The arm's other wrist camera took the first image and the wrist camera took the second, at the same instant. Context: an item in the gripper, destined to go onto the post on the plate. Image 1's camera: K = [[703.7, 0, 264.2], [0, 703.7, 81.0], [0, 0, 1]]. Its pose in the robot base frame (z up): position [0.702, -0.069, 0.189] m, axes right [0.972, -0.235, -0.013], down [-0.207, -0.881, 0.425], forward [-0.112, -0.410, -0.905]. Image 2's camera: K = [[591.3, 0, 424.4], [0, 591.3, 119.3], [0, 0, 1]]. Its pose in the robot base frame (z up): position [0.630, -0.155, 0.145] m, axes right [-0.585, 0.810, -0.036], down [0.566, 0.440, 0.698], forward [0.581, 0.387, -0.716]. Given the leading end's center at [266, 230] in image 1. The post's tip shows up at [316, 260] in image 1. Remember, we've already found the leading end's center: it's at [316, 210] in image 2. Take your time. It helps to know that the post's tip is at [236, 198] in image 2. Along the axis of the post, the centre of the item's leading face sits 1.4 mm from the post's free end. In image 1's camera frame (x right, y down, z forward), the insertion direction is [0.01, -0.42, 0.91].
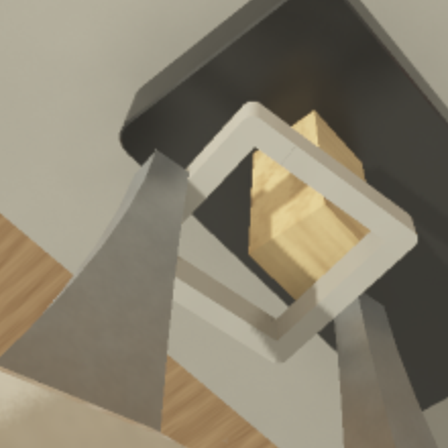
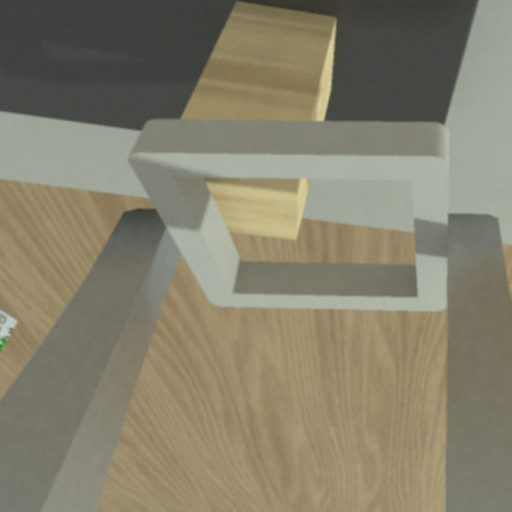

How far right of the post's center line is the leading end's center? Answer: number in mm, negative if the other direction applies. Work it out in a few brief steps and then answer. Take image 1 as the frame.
Leading end at [266, 230], post at [316, 260]
Gap along the axis ≈ 1.4 mm
Pushed straight on, it lands at [266, 224]
Its miss has a component of 48.3 px left
Scale that way ≈ 6.43 px/mm
Offset = 48.3 / 6.43 = 7.5 mm
Final answer: -7.5

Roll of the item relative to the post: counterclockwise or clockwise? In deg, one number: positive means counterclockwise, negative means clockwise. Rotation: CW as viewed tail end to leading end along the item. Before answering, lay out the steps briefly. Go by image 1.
Across its leading end, its midline runs from [182, 172] to [344, 284]
Matched to the post, that would run from [195, 160] to [330, 294]
So it's rolled about 11° counterclockwise
Final answer: 11

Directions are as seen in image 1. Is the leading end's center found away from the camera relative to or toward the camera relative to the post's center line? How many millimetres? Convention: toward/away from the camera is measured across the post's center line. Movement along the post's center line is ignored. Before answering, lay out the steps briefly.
Image 1: leading end at [266, 230], post at [316, 260]
Image 2: leading end at [316, 210], post at [236, 198]
Let g be the gap along the axis, d the offset away from image 1's camera, and s the offset to the right in image 1
s ≈ -7.5 mm
In image 1 it looks -4.8 mm out along the axis: 0.64 g + 0.77 d + 0.04 s = -4.8
In image 2 it looks -1.2 mm out along the axis: 0.82 g - 0.23 d + 0.53 s = -1.2
Solving: g = 1.4 mm, d = -7.0 mm
Final answer: Toward, 7.0 mm

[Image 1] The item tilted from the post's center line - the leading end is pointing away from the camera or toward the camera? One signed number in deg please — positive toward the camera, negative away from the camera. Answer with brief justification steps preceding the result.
Leading end at [266, 230]
10 mm back along its center line: [266, 273]
If it were straight, that would be at [265, 274]
The difference has a component of 1.2 px toward the camera
At about 5.69 px/mm, that's 1.2 / 5.69 = 0.2 mm
Its tail end leans asin(0.2 / 10) = 1° that way, so its leading end points away from the camera
Final answer: -1

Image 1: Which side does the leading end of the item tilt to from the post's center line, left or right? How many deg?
Left, 1°
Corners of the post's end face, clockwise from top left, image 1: [248, 254], [324, 204], [383, 265], [308, 311]
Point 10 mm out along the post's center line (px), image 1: [319, 305]
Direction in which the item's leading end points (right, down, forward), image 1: [0.00, -0.41, 0.91]
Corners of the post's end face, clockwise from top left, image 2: [166, 149], [298, 167], [296, 240], [181, 225]
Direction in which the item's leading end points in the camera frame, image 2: [0.03, -0.72, 0.70]
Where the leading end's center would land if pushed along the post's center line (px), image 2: [318, 200]
